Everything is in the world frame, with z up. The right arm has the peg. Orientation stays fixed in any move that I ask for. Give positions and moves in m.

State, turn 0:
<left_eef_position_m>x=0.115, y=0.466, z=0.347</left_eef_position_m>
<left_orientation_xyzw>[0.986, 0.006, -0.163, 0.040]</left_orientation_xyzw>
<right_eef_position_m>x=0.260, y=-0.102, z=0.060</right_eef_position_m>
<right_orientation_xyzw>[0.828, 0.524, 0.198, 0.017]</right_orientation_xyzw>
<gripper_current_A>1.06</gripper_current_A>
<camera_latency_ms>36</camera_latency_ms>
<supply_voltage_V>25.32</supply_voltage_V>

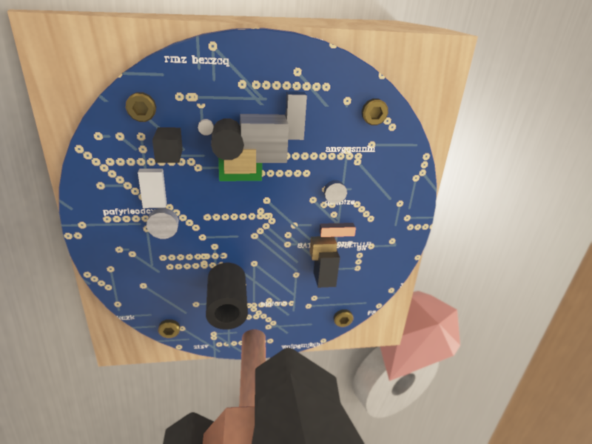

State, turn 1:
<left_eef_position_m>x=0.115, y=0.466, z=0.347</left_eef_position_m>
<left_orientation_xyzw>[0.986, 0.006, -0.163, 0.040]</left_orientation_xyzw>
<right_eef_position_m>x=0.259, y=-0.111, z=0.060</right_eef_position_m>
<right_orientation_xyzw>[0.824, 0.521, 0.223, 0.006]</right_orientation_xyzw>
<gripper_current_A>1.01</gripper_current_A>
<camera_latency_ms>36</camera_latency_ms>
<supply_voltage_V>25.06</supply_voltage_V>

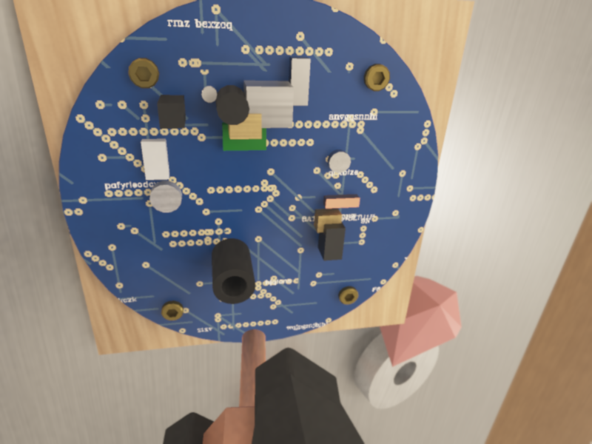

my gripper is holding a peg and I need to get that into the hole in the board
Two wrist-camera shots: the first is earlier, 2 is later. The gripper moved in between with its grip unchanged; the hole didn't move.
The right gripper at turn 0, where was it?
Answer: x=0.260, y=-0.102, z=0.060
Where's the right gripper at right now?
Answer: x=0.259, y=-0.111, z=0.060
